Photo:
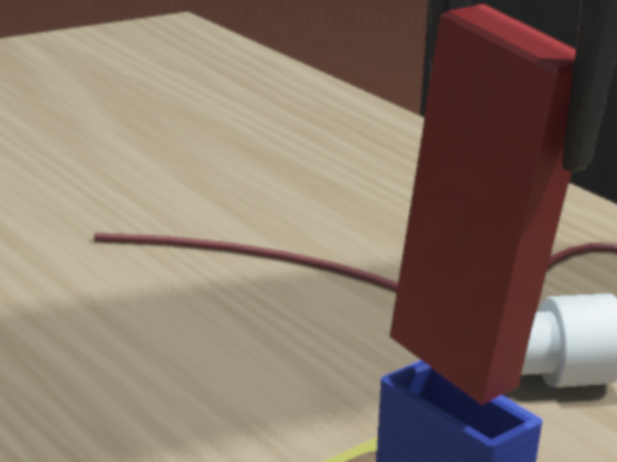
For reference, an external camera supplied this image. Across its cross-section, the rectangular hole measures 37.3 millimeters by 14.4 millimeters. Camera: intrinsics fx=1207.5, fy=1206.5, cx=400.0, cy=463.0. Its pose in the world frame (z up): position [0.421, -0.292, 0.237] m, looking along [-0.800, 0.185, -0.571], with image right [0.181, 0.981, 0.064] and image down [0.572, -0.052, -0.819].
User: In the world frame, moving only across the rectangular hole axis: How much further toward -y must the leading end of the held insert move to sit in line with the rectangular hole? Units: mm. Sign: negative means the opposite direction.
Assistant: -2.2
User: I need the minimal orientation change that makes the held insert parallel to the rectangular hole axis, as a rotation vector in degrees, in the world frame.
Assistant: [3, -5, 0]
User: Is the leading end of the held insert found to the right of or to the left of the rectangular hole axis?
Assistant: left
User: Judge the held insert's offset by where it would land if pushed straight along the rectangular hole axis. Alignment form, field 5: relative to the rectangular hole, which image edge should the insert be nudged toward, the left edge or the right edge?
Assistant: Right edge
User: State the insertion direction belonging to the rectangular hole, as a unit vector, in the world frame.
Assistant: [0.00, 0.00, -1.00]
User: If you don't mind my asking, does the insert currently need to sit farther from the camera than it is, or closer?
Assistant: closer
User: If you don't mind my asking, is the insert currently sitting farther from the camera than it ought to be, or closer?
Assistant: farther
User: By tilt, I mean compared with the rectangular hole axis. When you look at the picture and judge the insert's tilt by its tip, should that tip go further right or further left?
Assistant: The tip should go further right.
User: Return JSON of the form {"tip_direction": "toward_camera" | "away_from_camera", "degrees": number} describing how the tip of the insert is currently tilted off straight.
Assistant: {"tip_direction": "away_from_camera", "degrees": 4.4}
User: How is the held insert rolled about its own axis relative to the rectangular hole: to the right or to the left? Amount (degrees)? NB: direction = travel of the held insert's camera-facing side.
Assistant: 0.0°
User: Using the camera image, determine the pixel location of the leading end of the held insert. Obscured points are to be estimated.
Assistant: (451, 365)
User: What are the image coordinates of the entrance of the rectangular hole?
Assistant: (460, 398)
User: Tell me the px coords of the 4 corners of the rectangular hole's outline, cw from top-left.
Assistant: (395, 379), (432, 363), (527, 419), (491, 437)
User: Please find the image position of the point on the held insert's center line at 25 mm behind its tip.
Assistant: (467, 288)
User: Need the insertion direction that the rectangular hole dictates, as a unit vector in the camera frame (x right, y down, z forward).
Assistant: [-0.06, 0.82, 0.57]
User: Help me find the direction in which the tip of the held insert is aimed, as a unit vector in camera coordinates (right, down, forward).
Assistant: [-0.14, 0.76, 0.63]
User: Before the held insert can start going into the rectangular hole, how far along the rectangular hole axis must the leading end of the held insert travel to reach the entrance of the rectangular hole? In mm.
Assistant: 8.2 mm
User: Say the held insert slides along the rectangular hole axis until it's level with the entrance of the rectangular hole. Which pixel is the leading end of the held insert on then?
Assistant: (449, 390)
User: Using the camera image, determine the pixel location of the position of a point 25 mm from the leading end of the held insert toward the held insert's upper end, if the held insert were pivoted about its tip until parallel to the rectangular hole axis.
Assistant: (460, 283)
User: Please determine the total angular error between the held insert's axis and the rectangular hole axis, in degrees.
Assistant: 6.4
